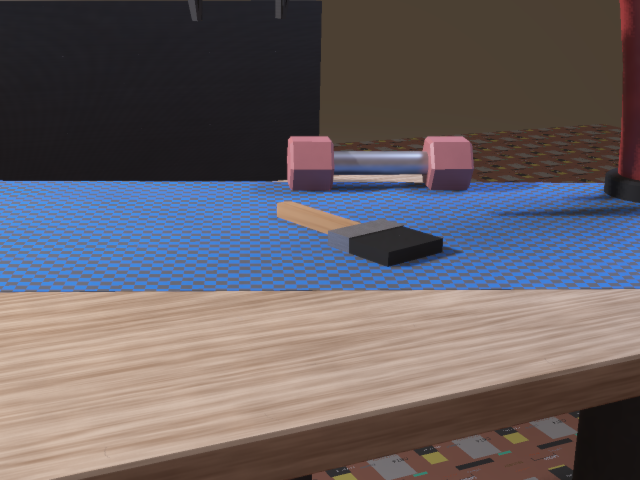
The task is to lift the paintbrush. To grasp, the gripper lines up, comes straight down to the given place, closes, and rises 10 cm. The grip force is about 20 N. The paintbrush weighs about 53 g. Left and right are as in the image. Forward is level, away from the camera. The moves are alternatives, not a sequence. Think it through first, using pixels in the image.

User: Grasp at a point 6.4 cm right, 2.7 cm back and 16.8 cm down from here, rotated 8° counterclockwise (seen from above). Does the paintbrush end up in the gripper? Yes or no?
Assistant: Open fingertips: (277, 224) and (341, 208)
Their height above the table: 0.8 cm
Way in: clear.
The fingers overlap it by 0.4 cm from their tips.
Width at the pads: 1.7 cm
Once gripped, the pads press on it head-on.
Weight: about 53 g
Center of mass: (361, 233), 6.4 cm horizontally from the middle of where it's gripped
The pads can hold that.
Answer: Yes

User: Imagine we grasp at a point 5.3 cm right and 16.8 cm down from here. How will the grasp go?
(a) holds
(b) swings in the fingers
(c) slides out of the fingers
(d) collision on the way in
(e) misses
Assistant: Open fingertips: (262, 214) and (332, 202)
Their height above the table: 0.8 cm
Way in: clear.
The fingers overlap it by 0.4 cm from their tips.
Width at the pads: 1.7 cm
Once gripped, the pads press on it head-on.
Weight: about 53 g
Center of mass: (361, 233), 9.1 cm horizontally from the middle of where it's gripped
The pads can hold that.
Answer: a

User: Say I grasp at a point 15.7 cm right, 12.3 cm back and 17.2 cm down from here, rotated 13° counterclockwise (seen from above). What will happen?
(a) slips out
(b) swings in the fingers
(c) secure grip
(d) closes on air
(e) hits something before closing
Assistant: Open fingertips: (396, 266) and (451, 243)
Their height above the table: 0.5 cm
Way in: clear.
The fingers overlap it by 0.7 cm from their tips.
They meet a corner or a slope.
That's too steep for friction to hold.
Answer: a

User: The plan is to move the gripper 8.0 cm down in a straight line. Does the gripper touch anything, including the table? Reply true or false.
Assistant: Path of the gripper's tip: (240, 19) to (240, 111)
Height above the table: 17.7 cm to 9.7 cm
Nothing is in the way.
Answer: false

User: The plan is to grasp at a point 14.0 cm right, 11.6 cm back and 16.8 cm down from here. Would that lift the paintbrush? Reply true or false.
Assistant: Open fingertips: (366, 255) and (439, 239)
Their height above the table: 0.8 cm
Way in: clear.
The fingers overlap it by 0.4 cm from their tips.
Width at the pads: 6.2 cm
Once gripped, the pads press on it head-on.
Weight: about 53 g
Center of mass: (361, 233), 5.4 cm horizontally from the middle of where it's gripped
The pads can hold that.
Answer: true

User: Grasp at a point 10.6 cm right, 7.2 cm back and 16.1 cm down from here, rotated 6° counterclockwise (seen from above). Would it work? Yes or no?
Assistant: Open fingertips: (325, 231) and (391, 215)
Their height above the table: 1.5 cm
Way in: clear.
Between the pads: nothing. They close 0.2 cm short of it.
Answer: No
